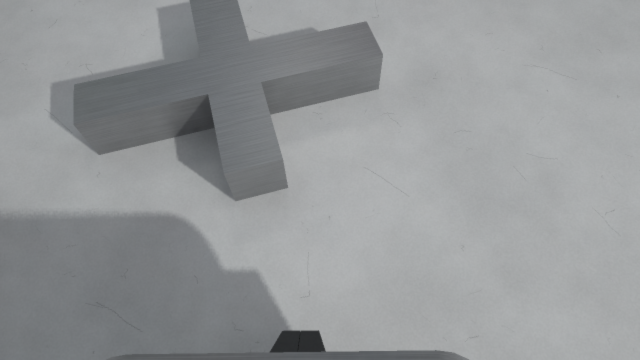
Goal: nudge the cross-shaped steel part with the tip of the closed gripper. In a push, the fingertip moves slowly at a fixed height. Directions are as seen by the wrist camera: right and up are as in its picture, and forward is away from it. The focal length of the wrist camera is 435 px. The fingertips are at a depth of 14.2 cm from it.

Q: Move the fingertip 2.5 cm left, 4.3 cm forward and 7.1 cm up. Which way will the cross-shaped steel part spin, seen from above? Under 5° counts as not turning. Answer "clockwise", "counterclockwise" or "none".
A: none

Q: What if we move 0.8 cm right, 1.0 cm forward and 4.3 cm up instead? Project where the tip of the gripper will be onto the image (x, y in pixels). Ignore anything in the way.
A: [324, 201]

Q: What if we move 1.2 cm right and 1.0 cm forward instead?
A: [336, 326]

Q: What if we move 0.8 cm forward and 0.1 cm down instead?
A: [301, 330]

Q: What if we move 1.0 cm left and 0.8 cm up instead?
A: [269, 312]
